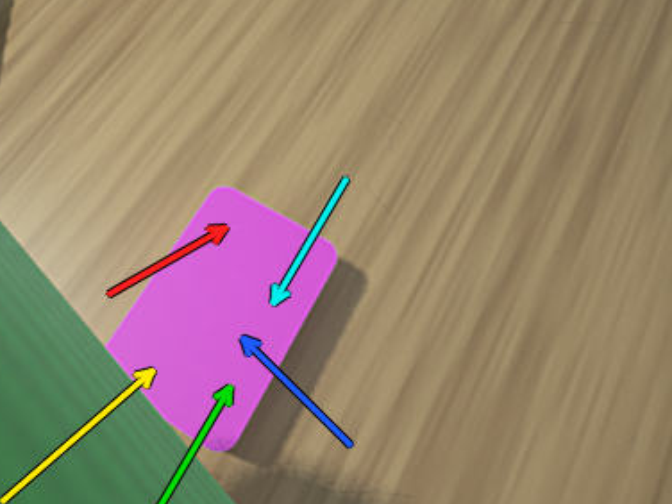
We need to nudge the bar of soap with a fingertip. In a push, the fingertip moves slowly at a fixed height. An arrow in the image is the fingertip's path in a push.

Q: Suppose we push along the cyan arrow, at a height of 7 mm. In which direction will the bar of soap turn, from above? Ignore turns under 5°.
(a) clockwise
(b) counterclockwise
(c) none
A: a
